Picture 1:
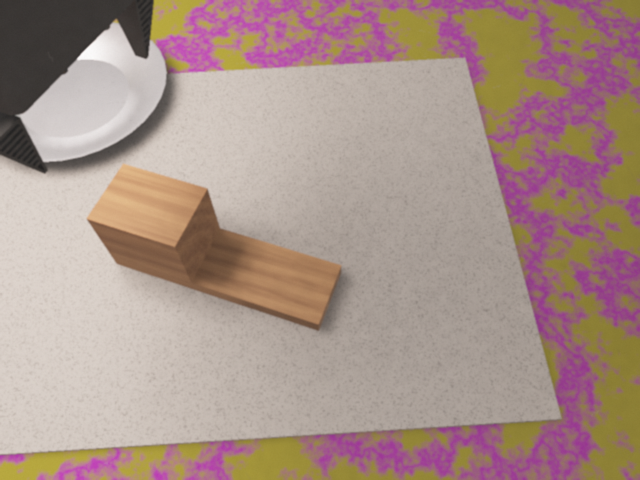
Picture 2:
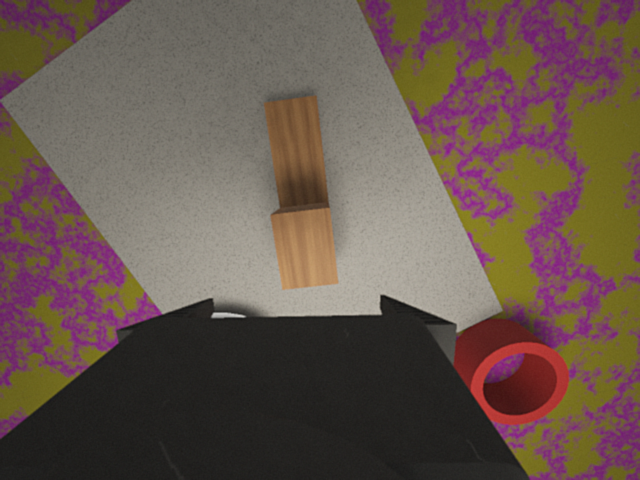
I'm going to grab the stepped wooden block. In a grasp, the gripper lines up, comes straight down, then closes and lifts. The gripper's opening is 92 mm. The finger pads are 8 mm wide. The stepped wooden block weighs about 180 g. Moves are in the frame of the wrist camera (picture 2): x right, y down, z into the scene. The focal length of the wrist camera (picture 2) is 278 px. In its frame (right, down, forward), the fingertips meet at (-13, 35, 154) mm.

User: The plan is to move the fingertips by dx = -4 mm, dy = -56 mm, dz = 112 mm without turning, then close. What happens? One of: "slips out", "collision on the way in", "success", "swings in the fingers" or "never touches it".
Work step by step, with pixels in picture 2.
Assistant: Open fingertips: (253, 219) and (349, 216)
Their height above the table: 35 mm
Way in: clear.
The fingers overlap it by 30 mm from their tips.
Width at the pads: 52 mm
Once gripped, the pads press on it head-on.
Weight: about 180 g
Center of mass: (305, 222), 6 mm horizontally from the middle of where it's gripped
The pads can hold that.
Answer: success

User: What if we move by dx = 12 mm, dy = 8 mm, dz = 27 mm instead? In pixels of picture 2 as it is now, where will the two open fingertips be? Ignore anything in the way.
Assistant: (248, 307) and (389, 304)

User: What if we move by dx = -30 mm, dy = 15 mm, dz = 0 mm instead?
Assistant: (160, 332) and (325, 329)
